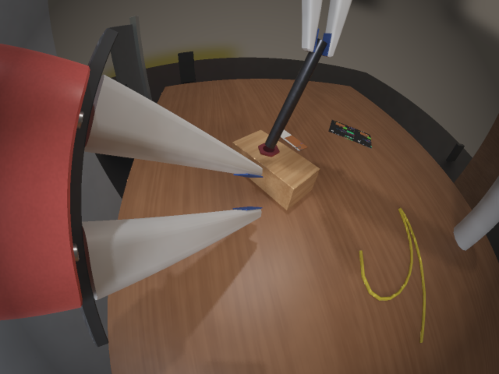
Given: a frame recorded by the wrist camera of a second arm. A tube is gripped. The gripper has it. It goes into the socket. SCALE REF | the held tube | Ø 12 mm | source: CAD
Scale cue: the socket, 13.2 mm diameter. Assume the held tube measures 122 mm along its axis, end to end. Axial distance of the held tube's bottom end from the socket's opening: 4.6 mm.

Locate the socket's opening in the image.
(268, 148)
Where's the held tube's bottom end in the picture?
(269, 145)
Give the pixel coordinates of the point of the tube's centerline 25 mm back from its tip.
(279, 126)
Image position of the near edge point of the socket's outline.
(268, 152)
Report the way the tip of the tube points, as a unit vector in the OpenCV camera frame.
[-0.35, 0.70, 0.63]
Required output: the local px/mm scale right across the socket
0.9
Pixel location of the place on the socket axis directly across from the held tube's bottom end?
(269, 145)
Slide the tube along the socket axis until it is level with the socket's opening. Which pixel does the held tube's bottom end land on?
(269, 148)
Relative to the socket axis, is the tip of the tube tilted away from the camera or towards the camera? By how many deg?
9.3° towards
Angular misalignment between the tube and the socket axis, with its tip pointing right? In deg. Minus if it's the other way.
-16.6
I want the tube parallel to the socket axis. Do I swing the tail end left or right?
Left
